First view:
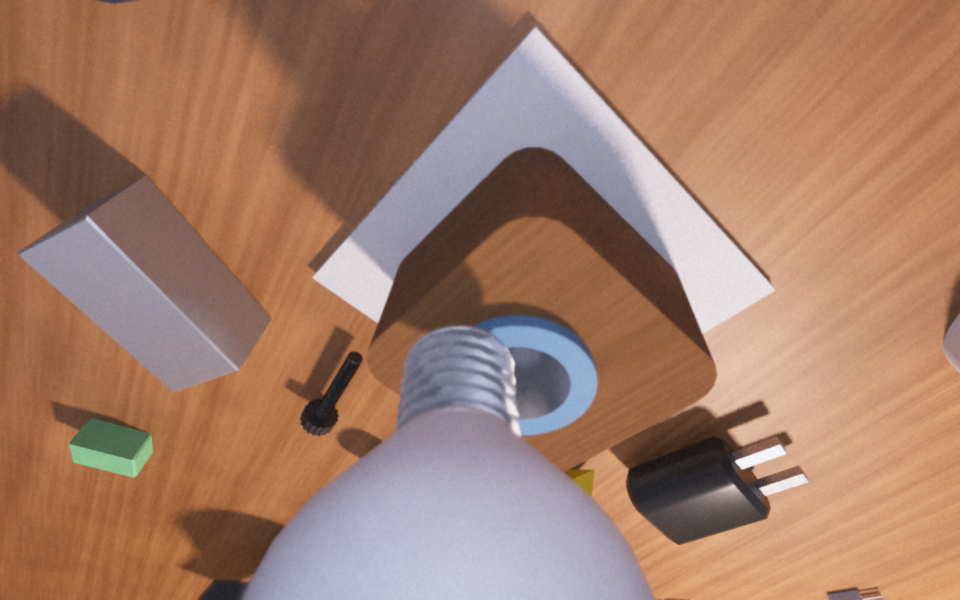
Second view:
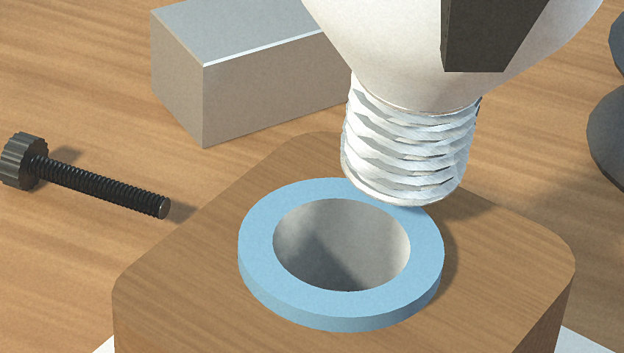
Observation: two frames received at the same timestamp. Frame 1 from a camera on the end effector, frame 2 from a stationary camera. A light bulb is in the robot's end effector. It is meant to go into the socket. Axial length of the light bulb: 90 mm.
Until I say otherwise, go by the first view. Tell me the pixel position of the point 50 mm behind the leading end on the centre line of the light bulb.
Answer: [453, 580]

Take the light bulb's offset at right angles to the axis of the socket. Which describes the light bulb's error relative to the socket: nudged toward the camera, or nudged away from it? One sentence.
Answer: It's nudged toward the camera.

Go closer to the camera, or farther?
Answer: Farther.

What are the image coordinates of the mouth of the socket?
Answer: [518, 385]

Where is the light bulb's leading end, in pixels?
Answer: [459, 364]

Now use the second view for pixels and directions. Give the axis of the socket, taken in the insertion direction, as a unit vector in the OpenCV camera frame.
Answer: [-0.06, 0.77, 0.63]

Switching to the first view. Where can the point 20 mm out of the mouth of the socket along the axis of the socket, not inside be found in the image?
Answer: [517, 448]

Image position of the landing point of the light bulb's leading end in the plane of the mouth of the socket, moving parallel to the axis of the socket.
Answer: [462, 343]

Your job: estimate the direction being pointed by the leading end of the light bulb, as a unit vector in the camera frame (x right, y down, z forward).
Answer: [-0.01, -0.58, 0.81]

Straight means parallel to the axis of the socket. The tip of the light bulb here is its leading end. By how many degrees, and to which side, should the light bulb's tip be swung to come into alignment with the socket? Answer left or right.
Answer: 5 degrees, right

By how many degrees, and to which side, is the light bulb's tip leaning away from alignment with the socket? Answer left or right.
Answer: 5 degrees, left

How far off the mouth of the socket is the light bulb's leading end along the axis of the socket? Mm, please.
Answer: 7 mm

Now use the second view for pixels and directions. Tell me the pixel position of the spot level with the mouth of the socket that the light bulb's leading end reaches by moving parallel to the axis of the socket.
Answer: [397, 193]

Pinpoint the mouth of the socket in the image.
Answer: [341, 243]

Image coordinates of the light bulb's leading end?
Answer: [400, 165]

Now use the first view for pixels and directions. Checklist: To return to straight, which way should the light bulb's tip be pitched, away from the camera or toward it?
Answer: The tip should be pitched 2° toward the camera.

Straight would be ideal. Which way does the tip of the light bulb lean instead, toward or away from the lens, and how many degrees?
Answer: Away from the lens, 2°

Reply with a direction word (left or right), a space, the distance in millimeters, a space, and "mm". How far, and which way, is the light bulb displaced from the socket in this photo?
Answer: left 15 mm

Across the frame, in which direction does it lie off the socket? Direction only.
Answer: left

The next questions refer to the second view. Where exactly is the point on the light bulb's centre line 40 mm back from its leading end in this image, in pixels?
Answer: [432, 6]

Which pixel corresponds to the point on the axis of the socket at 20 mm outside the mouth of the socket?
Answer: [349, 163]
